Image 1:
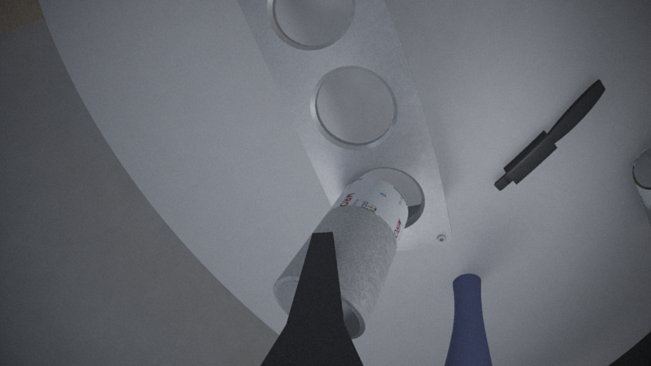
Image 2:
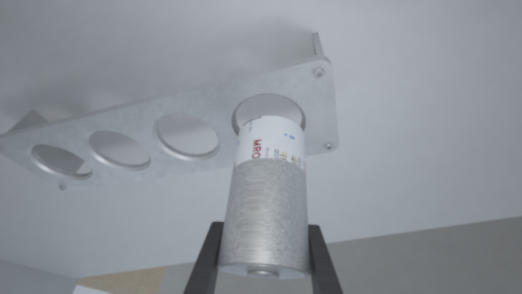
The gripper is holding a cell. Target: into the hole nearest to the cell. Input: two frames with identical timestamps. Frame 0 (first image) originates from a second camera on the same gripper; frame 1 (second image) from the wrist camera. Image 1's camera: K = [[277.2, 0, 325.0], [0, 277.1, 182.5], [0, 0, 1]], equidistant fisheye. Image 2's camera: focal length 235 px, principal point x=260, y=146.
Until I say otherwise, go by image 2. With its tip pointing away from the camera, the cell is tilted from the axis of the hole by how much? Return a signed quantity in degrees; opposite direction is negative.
-7

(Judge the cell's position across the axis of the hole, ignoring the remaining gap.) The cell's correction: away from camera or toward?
Toward the camera.

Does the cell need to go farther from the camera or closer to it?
Closer to the camera, by 5.3 mm.

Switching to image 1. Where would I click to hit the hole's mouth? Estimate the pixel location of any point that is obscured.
x=386, y=201

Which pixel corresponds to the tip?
x=374, y=208

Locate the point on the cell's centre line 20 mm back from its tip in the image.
x=360, y=234

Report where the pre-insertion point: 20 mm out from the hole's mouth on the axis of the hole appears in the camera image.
x=379, y=228

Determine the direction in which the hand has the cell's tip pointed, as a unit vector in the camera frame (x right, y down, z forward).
[0.42, -0.48, 0.77]

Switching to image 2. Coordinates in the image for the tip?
x=271, y=137

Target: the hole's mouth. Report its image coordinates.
x=268, y=124

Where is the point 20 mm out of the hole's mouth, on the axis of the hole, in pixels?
x=266, y=154

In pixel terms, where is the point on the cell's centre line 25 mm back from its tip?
x=268, y=181

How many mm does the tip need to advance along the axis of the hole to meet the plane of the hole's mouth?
3.7 mm

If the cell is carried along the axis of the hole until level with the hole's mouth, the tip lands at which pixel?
x=271, y=132

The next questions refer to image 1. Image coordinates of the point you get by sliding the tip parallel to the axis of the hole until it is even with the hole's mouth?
x=375, y=203

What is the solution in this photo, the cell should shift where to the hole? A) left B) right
B

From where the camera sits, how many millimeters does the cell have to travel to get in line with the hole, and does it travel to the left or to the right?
4.8 mm, to the right

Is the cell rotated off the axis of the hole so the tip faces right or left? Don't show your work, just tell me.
right

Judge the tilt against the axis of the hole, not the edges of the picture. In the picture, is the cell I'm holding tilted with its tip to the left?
No
